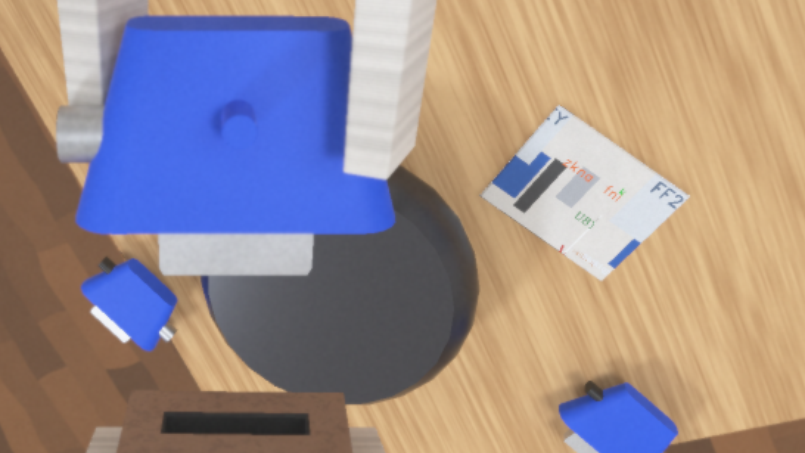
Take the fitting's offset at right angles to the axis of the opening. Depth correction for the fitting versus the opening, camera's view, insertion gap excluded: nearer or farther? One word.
nearer
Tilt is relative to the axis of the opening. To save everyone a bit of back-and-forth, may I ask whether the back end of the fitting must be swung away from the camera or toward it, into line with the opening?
Away
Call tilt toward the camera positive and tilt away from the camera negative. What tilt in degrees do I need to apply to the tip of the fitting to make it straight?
+2°
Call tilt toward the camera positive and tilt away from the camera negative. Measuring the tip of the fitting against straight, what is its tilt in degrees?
-2°
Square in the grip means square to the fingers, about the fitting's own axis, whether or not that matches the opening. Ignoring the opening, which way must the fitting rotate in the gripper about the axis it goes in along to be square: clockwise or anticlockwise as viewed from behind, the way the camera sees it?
clockwise
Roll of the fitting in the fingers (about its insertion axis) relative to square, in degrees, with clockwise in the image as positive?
-26°
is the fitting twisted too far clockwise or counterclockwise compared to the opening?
counterclockwise
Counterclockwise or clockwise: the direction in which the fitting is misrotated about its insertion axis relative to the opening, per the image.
counterclockwise
